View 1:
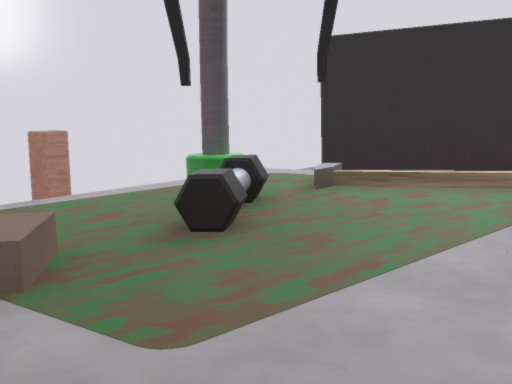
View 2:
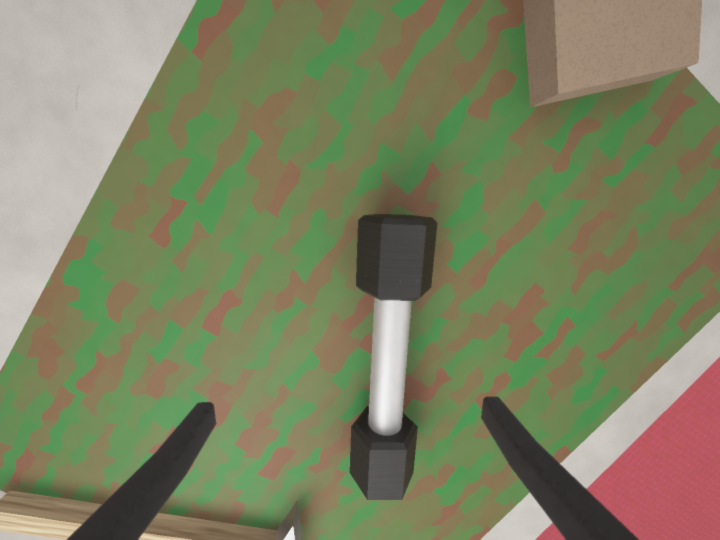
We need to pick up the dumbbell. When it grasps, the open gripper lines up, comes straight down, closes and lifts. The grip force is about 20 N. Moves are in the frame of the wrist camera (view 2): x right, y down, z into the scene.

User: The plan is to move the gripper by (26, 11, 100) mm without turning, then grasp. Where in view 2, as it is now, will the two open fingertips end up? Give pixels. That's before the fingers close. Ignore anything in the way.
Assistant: (319, 362) and (462, 360)

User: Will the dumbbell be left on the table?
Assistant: No.
